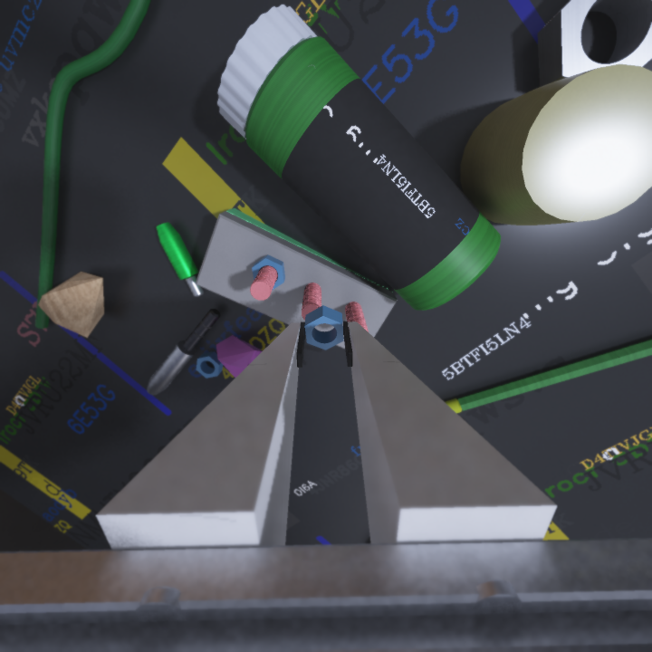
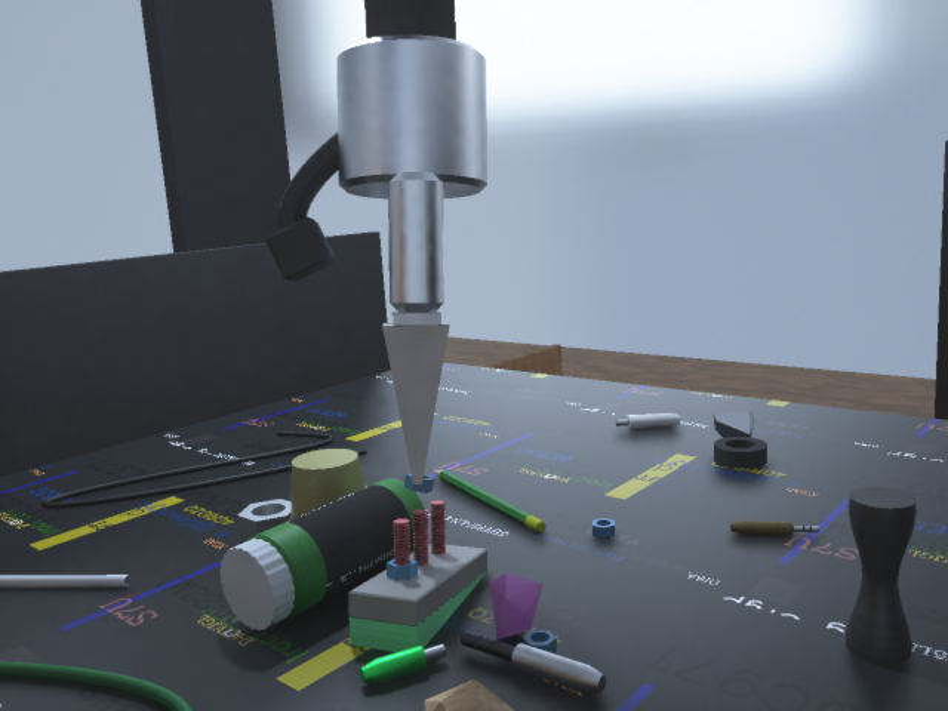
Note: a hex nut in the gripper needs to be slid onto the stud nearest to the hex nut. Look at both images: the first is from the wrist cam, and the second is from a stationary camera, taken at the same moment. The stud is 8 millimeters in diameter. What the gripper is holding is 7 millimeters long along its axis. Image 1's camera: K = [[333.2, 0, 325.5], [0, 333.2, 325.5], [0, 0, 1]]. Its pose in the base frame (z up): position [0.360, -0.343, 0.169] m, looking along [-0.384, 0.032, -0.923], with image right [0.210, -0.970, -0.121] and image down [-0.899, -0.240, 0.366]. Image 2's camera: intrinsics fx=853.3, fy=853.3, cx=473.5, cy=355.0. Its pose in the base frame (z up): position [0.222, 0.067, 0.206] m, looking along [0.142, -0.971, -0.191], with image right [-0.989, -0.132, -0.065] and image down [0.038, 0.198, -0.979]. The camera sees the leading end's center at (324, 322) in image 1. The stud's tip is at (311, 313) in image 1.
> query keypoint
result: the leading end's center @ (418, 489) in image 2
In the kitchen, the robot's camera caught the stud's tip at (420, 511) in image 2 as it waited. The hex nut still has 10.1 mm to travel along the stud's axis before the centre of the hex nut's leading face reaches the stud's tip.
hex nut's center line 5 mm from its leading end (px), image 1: (324, 330)
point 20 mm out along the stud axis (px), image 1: (309, 337)
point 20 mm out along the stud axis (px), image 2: (420, 471)
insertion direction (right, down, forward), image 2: [0.01, 1.00, 0.05]
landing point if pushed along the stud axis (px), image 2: (418, 508)
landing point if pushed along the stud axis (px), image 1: (324, 311)
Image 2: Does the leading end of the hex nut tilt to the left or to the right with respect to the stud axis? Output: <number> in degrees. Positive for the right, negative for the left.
-11
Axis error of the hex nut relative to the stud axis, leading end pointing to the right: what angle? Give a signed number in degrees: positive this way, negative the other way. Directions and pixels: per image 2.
-11
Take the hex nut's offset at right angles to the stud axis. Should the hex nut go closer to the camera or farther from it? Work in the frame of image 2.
Closer
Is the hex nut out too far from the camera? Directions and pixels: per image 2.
Yes
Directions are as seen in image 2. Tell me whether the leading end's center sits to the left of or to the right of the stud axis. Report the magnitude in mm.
1 mm left
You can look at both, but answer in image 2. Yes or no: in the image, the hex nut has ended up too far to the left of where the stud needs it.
Yes
